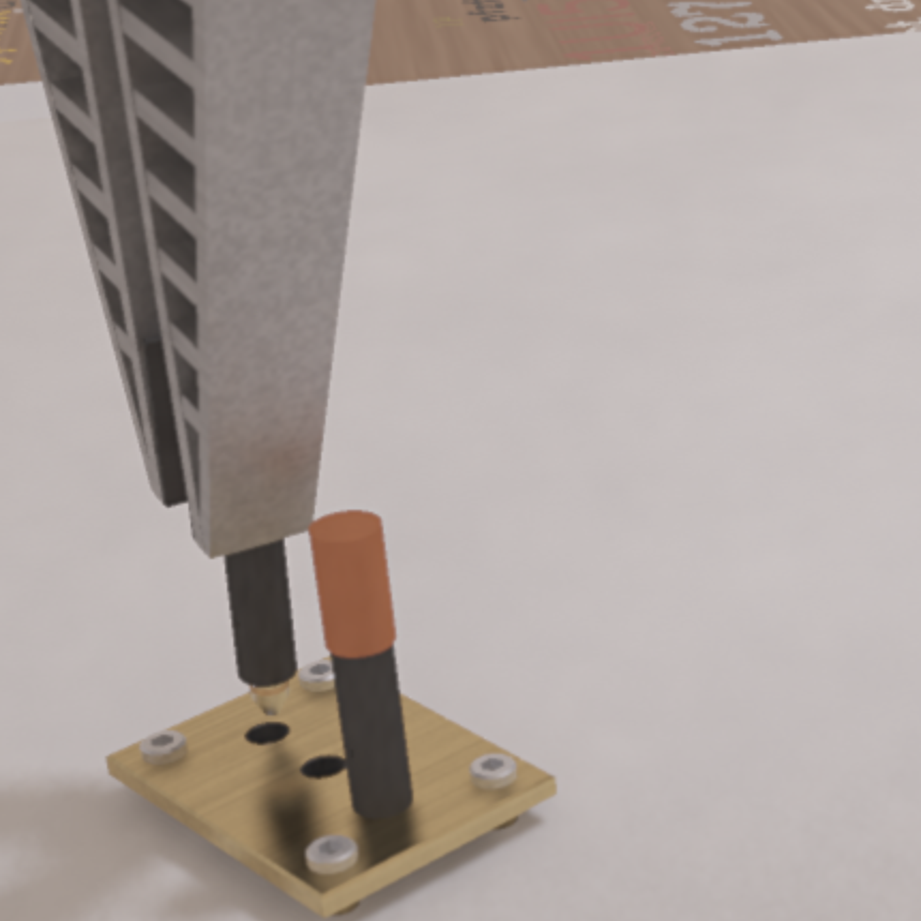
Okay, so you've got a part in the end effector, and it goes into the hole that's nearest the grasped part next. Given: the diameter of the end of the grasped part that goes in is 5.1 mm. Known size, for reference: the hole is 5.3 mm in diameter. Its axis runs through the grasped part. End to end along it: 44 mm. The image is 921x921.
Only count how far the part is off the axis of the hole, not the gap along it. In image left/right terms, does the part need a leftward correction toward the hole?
Yes
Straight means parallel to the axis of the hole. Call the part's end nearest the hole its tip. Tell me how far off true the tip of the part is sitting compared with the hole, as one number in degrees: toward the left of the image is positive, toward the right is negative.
2°
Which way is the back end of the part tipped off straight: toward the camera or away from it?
The back end is tipped toward the camera.
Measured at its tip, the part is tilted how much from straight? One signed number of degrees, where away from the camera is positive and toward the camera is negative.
+5°
